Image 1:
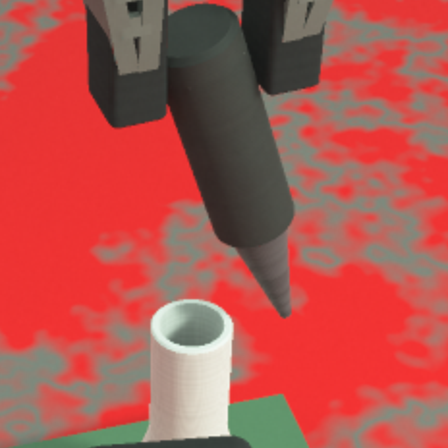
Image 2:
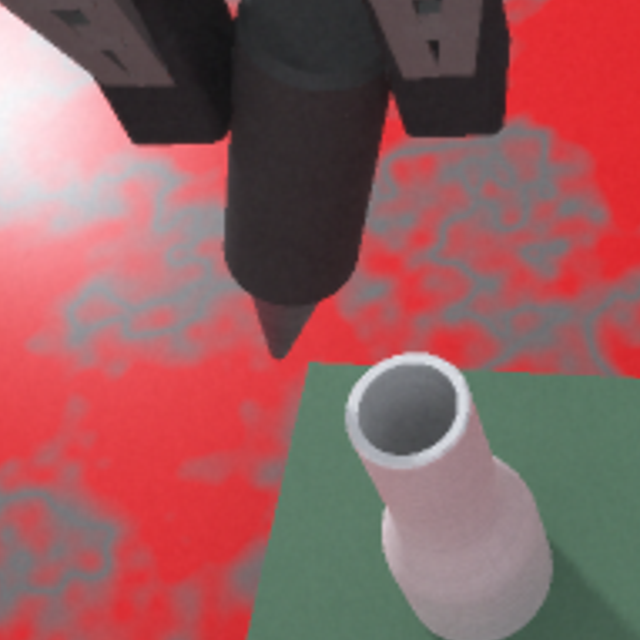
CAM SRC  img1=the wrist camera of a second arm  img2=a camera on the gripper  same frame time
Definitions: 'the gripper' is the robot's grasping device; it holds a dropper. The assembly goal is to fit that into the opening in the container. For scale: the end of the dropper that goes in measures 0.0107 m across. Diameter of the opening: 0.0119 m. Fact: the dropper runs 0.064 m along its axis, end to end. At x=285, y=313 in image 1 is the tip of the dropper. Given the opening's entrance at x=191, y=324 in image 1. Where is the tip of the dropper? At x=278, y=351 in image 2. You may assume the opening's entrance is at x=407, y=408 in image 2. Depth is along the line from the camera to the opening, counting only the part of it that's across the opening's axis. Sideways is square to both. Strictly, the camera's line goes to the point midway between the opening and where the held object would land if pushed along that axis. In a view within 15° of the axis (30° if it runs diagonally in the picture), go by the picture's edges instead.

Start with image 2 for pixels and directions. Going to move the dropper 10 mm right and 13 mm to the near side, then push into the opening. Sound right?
Not yet. Swing the dropper's top 15° left and 9° to the far side, pivoting on its bottom. Then make that move, and push it straight in.
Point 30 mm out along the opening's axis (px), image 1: x=195, y=189
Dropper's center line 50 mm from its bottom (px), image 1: x=215, y=101
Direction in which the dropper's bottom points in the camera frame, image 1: [0.32, 0.59, 0.74]
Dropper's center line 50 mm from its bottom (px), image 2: x=309, y=110
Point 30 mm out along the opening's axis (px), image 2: x=352, y=281
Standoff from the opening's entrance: 3 mm
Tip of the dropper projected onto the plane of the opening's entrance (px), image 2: x=285, y=363
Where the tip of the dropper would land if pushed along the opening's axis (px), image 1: x=284, y=326
